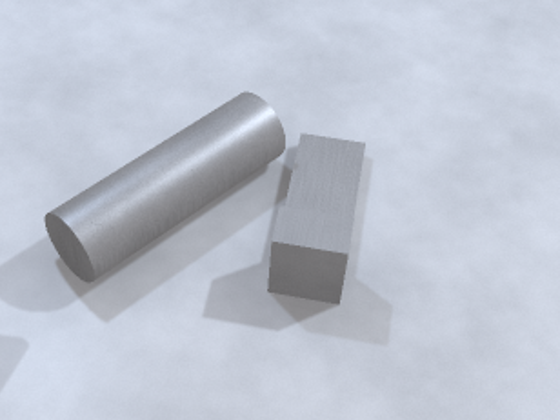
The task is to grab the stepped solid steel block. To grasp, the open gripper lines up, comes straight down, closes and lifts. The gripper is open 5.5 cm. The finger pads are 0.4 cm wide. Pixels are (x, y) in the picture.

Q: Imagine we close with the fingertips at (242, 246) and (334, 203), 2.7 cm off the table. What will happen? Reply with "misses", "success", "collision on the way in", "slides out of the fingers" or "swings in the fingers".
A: slides out of the fingers
